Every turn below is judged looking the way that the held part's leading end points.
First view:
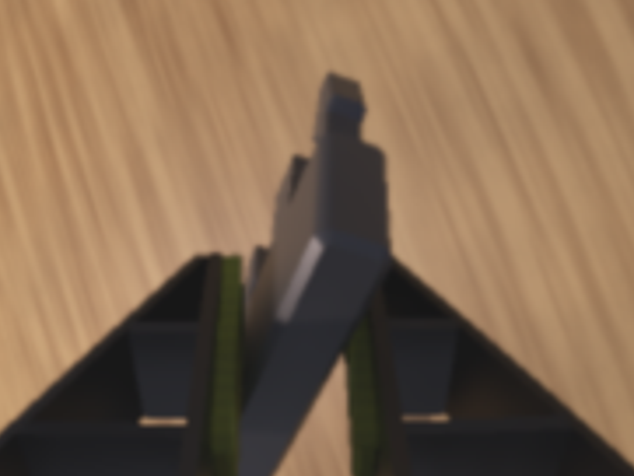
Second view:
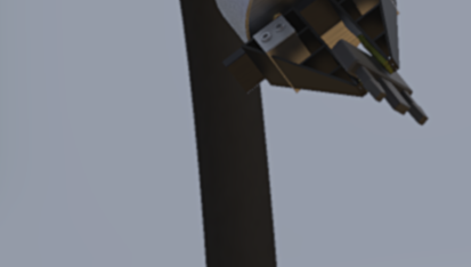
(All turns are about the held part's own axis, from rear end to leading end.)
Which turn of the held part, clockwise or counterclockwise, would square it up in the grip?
counterclockwise
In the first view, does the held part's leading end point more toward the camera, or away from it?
away
